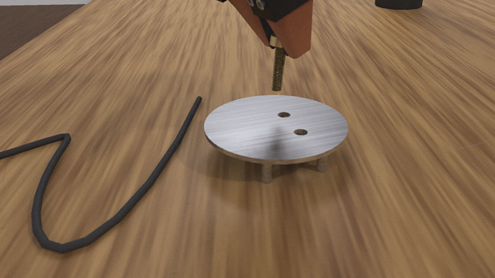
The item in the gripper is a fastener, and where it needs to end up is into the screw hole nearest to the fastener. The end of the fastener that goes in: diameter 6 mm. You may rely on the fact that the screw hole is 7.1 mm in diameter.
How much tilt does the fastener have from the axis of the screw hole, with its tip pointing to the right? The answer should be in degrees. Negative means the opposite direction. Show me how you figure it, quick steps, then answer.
Tip at x=276, y=90
20 mm back along its center line: x=280, y=52
If it were straight, that would be at x=276, y=53
The difference has a component of 3.4 px to the right
At about 1.98 px/mm, that's 3.4 / 1.98 = 1.7 mm
Its top leans asin(1.7 / 20) = 5° that way, so its tip points to the left
Answer: -5
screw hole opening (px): x=284, y=114
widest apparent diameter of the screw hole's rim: 13 px
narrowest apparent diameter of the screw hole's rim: 6 px
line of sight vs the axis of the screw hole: 65 deg
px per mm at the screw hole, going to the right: 1.8
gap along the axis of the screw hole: 15.5 mm
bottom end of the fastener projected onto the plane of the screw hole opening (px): x=275, y=116
